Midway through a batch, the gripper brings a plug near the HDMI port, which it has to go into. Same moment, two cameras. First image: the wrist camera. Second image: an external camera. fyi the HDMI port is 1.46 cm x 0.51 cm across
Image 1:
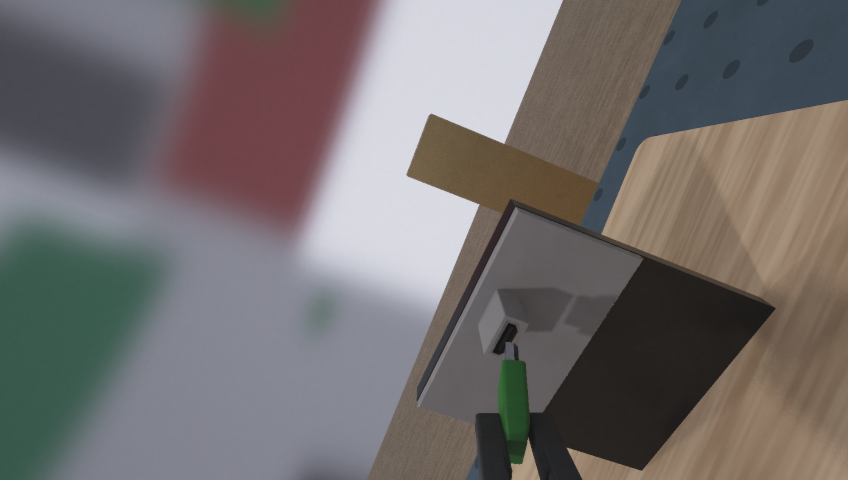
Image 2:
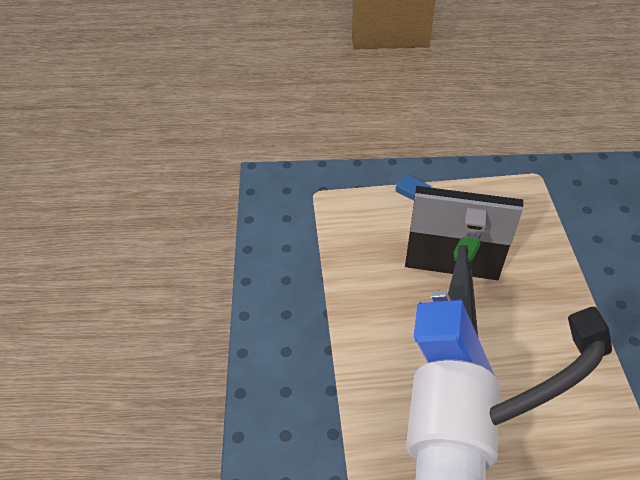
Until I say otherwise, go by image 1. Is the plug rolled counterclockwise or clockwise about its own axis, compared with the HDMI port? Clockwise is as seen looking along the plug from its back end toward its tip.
Counterclockwise

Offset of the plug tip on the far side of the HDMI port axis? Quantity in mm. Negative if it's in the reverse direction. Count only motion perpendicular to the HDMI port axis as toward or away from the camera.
0.0

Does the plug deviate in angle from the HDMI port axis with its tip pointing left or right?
Right

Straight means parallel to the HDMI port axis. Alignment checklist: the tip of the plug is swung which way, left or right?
right

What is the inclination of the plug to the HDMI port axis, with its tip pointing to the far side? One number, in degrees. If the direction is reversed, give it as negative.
-13.4

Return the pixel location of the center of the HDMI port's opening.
x=506, y=339

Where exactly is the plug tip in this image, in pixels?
x=510, y=354

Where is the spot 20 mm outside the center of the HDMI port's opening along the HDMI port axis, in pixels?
x=516, y=375

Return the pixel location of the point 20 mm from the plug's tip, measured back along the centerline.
x=512, y=404

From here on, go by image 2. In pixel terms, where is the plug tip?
x=474, y=234

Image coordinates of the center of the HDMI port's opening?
x=474, y=227

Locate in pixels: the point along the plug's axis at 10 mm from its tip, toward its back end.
x=470, y=241

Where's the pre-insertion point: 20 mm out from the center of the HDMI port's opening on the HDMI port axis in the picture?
x=473, y=243

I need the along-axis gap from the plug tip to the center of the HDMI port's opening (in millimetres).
8.7

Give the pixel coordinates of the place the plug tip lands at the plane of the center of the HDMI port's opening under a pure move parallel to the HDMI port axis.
x=474, y=227

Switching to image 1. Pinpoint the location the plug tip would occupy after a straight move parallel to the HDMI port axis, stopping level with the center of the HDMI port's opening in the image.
x=506, y=339
